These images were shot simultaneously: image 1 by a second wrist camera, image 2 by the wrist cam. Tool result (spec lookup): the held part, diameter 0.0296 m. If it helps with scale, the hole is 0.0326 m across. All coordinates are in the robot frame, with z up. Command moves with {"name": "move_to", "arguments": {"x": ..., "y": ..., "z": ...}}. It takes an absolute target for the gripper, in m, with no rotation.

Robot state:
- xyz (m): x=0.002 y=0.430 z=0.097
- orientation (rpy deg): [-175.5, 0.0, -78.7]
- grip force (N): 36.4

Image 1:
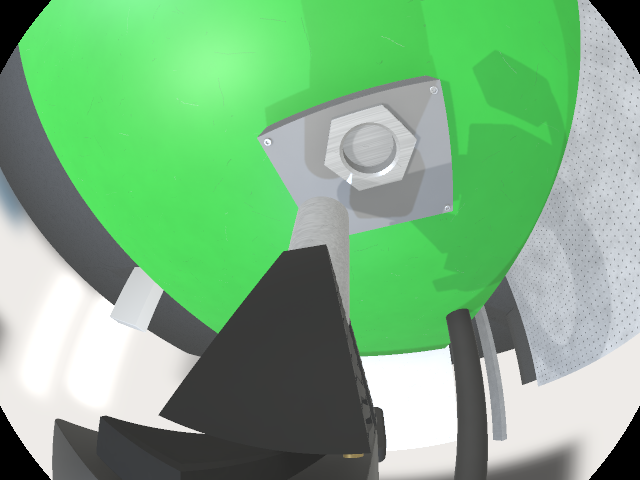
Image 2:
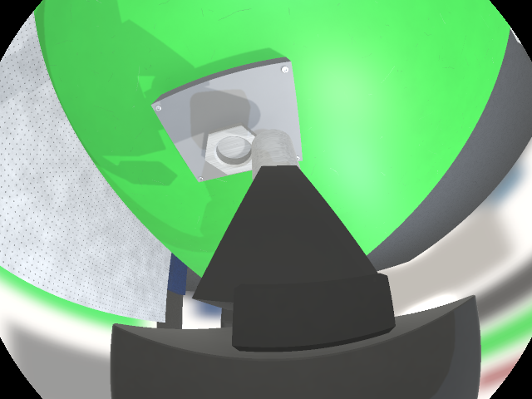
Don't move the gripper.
{"name": "move_to", "arguments": {"x": 0.002, "y": 0.430, "z": 0.097}}
